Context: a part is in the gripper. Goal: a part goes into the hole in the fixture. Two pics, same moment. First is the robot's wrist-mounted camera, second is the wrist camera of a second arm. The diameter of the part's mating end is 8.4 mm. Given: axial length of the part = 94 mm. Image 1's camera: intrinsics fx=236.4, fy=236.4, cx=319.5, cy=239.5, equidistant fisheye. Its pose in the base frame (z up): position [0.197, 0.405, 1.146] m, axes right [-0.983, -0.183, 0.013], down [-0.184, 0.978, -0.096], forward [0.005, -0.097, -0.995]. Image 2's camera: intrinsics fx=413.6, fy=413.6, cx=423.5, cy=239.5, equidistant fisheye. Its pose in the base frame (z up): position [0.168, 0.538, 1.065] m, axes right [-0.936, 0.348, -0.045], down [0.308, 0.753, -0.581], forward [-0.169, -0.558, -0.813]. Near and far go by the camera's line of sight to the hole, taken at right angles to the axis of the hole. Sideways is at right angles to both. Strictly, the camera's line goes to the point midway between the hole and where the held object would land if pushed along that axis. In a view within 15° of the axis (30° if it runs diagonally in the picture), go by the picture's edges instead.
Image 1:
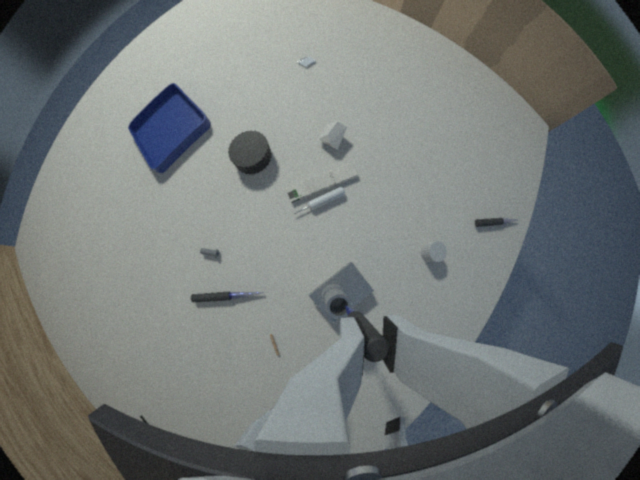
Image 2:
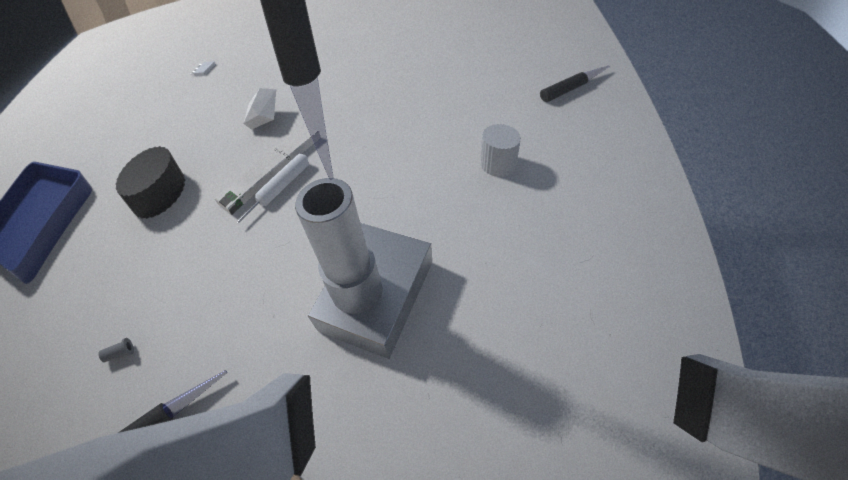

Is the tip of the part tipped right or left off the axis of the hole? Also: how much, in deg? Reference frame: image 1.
0°
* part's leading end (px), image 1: (346, 306)
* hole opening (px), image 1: (339, 306)
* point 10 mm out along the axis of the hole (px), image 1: (340, 309)
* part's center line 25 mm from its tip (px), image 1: (351, 313)
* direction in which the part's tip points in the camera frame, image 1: [-0.01, 0.10, 1.00]
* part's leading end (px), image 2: (331, 178)
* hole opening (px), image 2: (323, 198)
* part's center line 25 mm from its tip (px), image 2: (314, 120)
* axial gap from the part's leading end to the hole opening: 6.3 mm
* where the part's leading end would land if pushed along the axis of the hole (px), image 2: (335, 190)
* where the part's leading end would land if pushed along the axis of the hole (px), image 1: (345, 305)
